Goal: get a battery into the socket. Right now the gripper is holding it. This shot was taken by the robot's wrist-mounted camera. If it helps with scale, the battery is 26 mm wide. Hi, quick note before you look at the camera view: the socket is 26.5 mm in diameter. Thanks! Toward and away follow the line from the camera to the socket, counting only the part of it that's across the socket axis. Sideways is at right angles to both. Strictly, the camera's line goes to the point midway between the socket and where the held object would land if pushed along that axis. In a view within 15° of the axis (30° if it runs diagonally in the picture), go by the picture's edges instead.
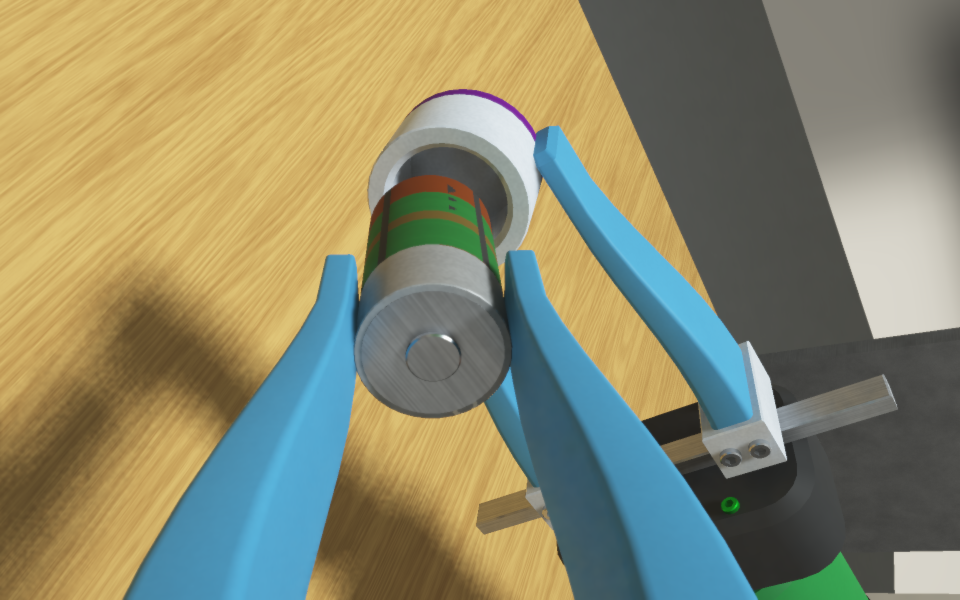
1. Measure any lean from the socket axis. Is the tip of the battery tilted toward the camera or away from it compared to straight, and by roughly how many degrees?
Away from the camera, 10°
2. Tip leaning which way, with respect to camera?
Away from the camera.
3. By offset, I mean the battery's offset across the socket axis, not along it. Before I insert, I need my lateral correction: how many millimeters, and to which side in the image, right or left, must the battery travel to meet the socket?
0.9 mm, right
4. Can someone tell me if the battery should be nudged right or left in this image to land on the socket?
It should be nudged right.
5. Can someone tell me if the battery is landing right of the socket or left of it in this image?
It's landing left of it.
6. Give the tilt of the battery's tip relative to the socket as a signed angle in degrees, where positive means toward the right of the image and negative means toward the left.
-11°
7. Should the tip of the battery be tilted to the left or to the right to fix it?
The tip should be tilted to the right.
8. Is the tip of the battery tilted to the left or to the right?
The tip is tilted to the left.
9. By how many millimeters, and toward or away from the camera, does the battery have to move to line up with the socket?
2.5 mm toward the camera.
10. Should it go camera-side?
Yes.
